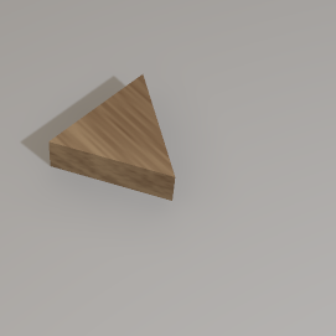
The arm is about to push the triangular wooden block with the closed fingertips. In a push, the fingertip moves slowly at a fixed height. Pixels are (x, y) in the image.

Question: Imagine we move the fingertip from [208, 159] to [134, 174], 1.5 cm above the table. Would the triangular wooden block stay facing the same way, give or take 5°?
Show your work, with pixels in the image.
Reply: In the image, it goes mostly left.
The center of mass is at [121, 142].
The push's line passes below the center of mass.
Pushing left, below the center of mass, turns it clockwise.
Answer: No
